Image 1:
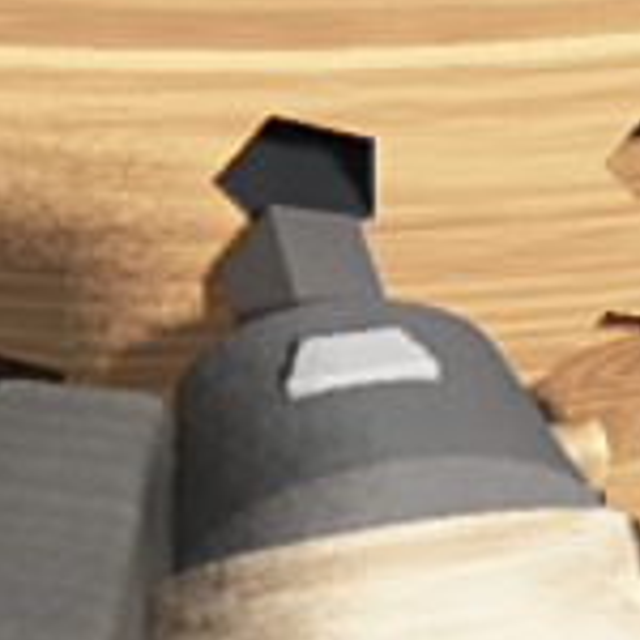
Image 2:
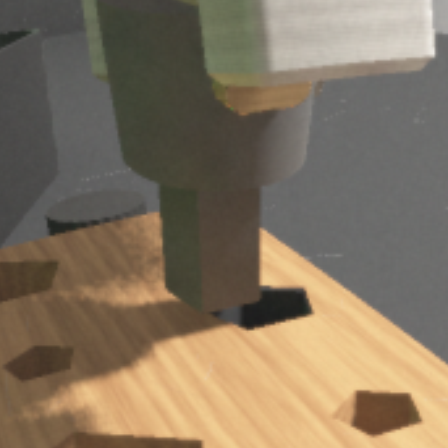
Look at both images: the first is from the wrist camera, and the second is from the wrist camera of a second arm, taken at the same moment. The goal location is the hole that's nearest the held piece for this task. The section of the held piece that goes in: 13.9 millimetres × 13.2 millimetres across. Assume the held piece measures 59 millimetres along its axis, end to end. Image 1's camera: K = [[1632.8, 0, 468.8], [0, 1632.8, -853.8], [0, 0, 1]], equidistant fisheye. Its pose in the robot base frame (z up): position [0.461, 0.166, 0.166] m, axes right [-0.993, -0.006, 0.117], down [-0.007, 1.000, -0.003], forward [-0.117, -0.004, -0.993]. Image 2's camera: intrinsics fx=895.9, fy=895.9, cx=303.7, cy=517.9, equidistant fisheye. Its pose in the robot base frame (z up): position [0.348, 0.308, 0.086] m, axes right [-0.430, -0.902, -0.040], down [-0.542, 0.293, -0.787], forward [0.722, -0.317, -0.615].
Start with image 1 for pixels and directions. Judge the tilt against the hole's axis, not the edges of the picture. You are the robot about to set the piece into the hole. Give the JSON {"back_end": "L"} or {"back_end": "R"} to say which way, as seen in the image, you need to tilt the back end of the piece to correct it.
{"back_end": "L"}
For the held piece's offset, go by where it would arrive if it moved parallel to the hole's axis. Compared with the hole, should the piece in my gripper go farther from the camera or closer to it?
It should go closer to the camera.
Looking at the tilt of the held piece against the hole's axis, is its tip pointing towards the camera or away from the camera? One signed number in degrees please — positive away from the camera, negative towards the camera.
0
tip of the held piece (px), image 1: (296, 253)
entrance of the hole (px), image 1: (301, 181)
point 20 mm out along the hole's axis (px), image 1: (308, 309)
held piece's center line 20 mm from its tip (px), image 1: (336, 385)
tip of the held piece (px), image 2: (216, 289)
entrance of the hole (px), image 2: (261, 305)
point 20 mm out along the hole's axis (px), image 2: (252, 174)
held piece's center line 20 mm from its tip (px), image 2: (212, 160)
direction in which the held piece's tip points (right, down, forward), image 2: [-0.02, 0.71, 0.71]
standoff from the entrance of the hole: 0.0038 m
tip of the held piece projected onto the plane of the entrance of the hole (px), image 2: (218, 312)
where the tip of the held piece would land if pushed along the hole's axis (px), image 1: (295, 231)
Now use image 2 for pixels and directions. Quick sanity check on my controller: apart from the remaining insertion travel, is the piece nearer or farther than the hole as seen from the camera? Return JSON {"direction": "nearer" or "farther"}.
{"direction": "nearer"}
